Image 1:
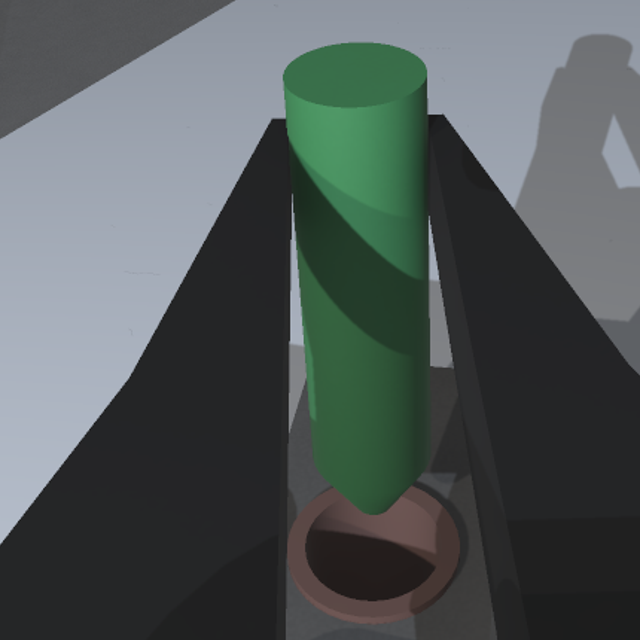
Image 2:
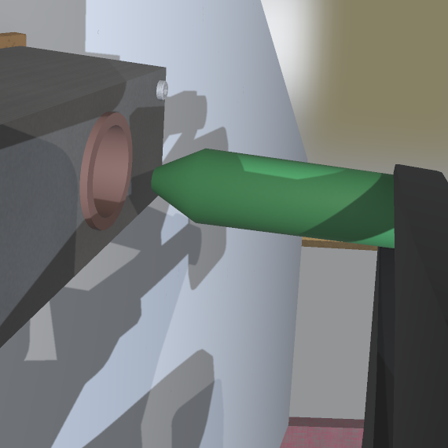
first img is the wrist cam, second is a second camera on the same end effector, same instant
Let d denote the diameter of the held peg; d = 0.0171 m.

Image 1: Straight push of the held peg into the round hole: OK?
Yes. It's lined up and straight, so guide it straight in.
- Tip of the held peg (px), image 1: (373, 500)
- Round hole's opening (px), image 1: (373, 543)
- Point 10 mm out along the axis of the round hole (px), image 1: (370, 497)
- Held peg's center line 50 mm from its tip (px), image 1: (361, 220)
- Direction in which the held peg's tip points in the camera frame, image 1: [0.05, 0.86, 0.50]
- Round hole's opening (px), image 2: (111, 171)
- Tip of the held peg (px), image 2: (155, 179)
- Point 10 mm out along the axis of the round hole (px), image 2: (157, 177)
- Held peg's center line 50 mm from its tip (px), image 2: (375, 209)
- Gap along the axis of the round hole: 9.4 mm
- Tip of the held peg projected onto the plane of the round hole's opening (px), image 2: (111, 173)
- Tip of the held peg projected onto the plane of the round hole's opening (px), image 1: (376, 544)
